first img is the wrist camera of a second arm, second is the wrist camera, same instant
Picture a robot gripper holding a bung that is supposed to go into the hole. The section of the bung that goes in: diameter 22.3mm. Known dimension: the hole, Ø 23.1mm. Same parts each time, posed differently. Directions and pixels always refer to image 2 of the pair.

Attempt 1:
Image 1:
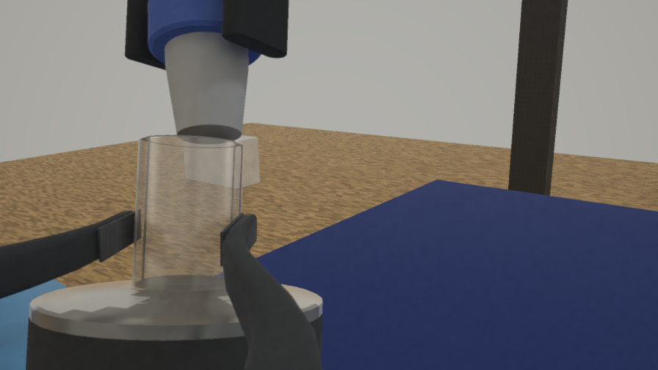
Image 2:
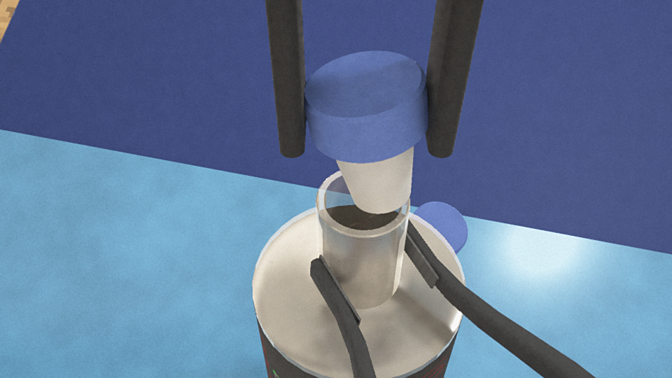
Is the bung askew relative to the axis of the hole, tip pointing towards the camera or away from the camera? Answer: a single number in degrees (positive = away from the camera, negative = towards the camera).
-3.7

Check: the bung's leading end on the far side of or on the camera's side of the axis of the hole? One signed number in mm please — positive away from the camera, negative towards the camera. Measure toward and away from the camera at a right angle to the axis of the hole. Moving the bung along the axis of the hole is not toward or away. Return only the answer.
+2
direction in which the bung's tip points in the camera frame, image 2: [0.18, 0.72, 0.67]
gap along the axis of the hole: 2 mm

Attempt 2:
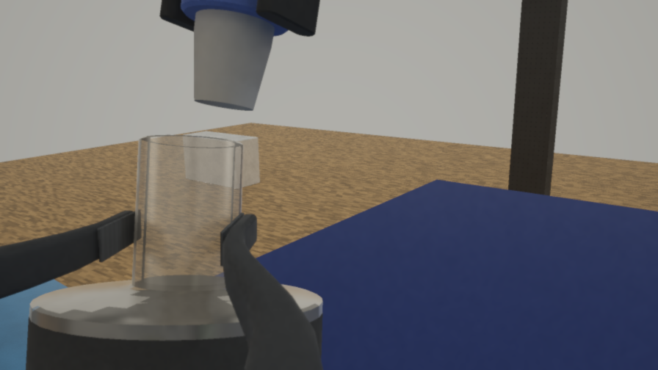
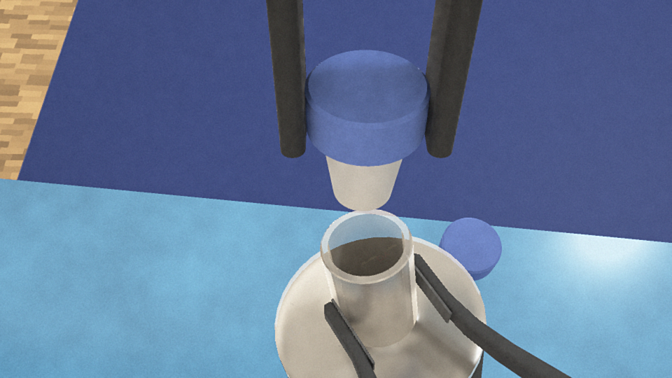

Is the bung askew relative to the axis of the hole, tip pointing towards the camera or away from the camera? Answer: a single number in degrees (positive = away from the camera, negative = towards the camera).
+0.8

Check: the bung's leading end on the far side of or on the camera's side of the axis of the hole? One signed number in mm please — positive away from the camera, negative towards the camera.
+11
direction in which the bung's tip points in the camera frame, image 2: [0.00, 0.68, 0.74]
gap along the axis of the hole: 12 mm
